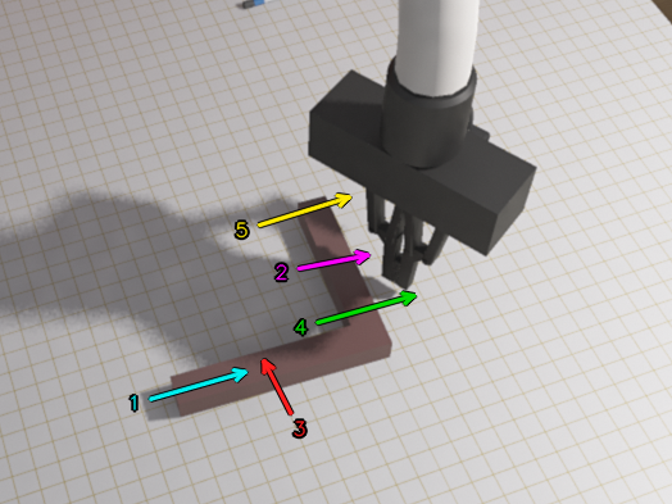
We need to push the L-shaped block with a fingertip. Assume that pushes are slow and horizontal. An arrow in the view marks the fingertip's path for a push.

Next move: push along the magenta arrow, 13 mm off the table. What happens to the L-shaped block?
It slides, and turns clockwise by about 20° (seen from above).
